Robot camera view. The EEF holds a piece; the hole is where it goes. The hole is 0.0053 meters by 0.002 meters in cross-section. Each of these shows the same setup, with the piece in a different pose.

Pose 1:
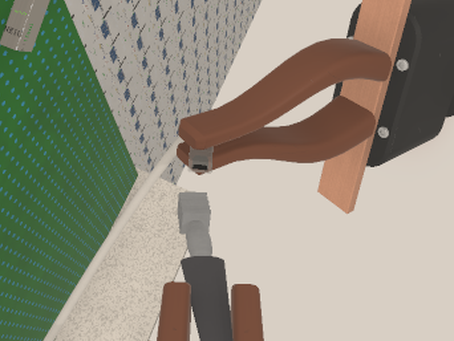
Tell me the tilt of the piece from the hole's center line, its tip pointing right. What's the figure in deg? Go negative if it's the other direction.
-8.3
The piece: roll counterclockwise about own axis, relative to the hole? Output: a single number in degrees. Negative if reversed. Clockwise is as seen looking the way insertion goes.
0.0

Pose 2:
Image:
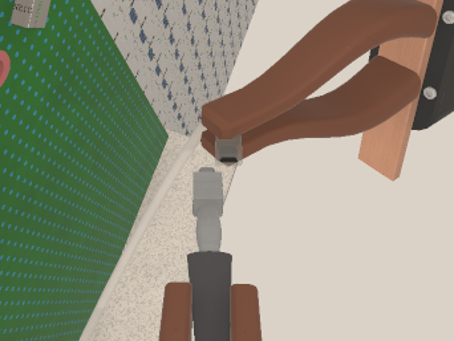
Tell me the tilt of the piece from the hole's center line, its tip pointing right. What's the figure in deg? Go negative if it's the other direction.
-2.5
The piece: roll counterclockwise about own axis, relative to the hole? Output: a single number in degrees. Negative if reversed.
-0.8

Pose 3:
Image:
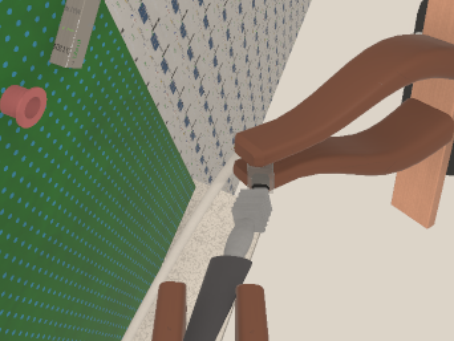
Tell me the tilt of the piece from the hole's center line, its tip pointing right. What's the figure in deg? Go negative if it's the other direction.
+14.0
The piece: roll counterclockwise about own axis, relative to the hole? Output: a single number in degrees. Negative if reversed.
+14.7
